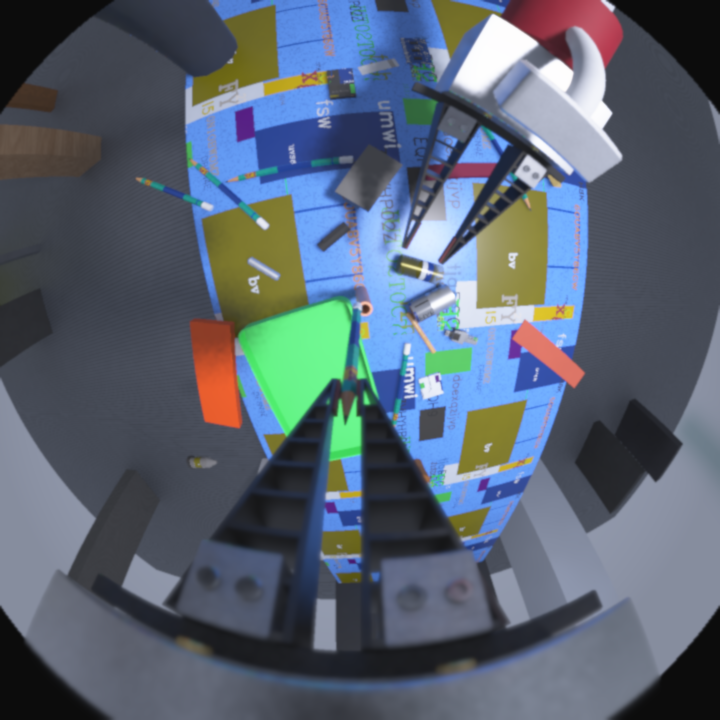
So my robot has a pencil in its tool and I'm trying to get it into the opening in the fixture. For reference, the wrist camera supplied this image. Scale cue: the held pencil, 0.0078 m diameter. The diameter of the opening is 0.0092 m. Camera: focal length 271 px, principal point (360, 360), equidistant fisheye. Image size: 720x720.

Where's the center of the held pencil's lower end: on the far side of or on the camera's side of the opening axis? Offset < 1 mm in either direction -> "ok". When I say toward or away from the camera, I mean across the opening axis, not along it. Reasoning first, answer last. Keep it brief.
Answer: Leading end at (357, 306), opening at (365, 309)
Gap along the axis ≈ 5.2 mm
Pushed straight in, it lands at (357, 304)
Its miss has a component of 5.8 px towards the camera
Scale that way ≈ 1.1 px/mm
Offset = 5.8 / 1.1 = 5.3 mm
Final answer: camera's side
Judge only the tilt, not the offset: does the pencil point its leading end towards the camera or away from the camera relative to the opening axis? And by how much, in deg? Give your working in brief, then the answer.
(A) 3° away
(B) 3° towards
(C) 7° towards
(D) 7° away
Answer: If it were straight, the pencil would be seen about 15° from end-on
It's seen about 18° from end-on
Its rear end leans 18 - 15 = 3° away from the camera, so its leading end points towards the camera
Final answer: B
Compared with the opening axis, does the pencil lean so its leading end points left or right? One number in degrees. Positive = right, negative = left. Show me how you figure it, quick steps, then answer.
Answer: Leading end at (357, 306)
50 mm back along its center line: (354, 328)
If it were straight, that would be at (359, 325)
The difference has a component of 5.2 px left
At about 1.47 px/mm, that's 5.2 / 1.47 = 3.5 mm
Its rear end leans asin(3.5 / 50) = 4° that way, so its leading end points right
Final answer: 4
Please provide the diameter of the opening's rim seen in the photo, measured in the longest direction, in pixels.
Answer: 10
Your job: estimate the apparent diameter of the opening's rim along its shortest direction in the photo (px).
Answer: 10
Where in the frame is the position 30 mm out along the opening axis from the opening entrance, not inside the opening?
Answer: (367, 319)
